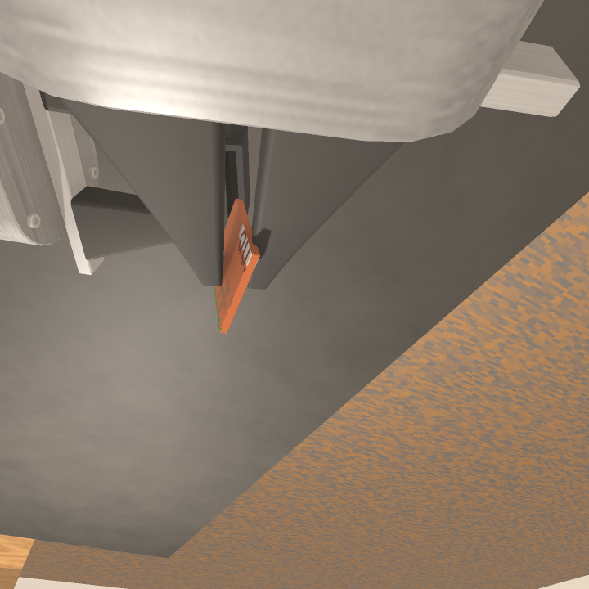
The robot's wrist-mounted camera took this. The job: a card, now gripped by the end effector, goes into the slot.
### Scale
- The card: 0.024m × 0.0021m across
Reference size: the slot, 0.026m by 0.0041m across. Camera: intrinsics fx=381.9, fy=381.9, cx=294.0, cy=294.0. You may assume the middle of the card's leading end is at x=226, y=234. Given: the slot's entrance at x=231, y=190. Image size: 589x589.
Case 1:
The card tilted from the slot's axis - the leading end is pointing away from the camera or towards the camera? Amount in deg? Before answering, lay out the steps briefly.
Leading end at x=226, y=234
30 mm back along its center line: x=237, y=291
If it were straight, that would be at x=211, y=298
The difference has a component of 10.9 px towards the camera
At about 3.09 px/mm, that's 10.9 / 3.09 = 3.5 mm
Its back end leans asin(3.5 / 30) = 7° that way, so its leading end points away from the camera
So: 7 degrees away

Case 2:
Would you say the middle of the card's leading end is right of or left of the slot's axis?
right

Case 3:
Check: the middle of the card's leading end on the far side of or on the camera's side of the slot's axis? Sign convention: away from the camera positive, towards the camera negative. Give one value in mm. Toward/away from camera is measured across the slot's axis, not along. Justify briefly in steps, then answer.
Leading end at x=226, y=234, slot at x=231, y=190
Gap along the axis ≈ 20.1 mm
Pushed straight in, it lands at x=233, y=204
Its miss has a component of 13.2 px away from the camera
Scale that way ≈ 2.67 px/mm
Offset = 13.2 / 2.67 = 4.9 mm
So: 4.9

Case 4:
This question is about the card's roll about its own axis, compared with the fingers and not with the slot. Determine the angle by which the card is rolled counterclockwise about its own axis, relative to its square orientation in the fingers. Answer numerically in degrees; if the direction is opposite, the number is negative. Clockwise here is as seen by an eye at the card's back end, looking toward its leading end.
-16

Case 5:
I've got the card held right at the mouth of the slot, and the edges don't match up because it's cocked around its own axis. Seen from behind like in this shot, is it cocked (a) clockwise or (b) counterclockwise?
a

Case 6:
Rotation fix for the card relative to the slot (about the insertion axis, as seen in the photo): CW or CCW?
CCW

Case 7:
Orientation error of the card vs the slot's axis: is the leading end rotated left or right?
left

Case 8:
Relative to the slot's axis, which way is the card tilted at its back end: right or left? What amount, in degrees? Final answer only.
11 degrees right
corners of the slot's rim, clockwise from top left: x=222, y=150, x=236, y=151, x=239, y=224, x=228, y=223
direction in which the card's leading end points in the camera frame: [-0.23, -0.58, 0.78]
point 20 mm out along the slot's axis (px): x=224, y=219
